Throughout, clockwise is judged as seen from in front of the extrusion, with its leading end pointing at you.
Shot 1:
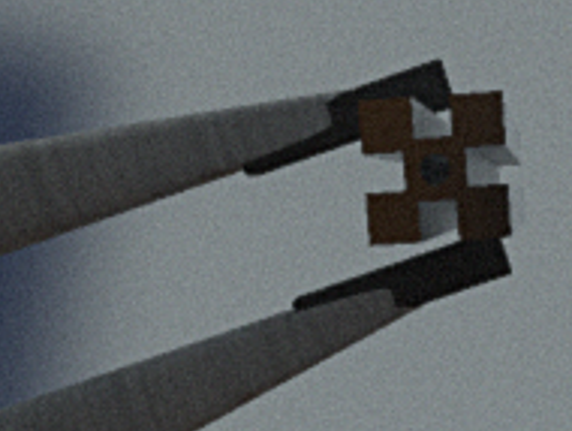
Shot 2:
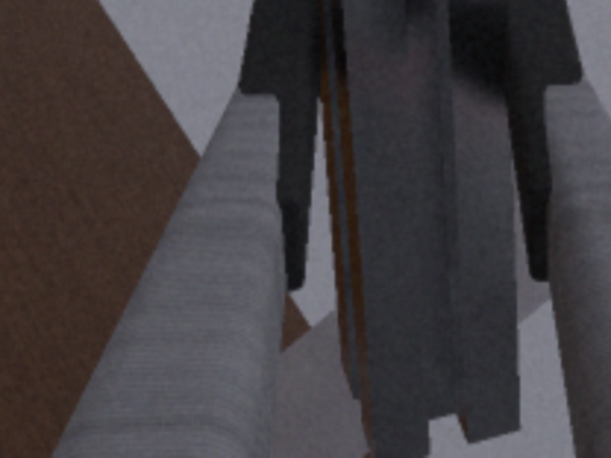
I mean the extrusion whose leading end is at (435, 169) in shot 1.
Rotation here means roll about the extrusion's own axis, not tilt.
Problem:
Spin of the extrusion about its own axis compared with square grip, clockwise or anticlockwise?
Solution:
clockwise
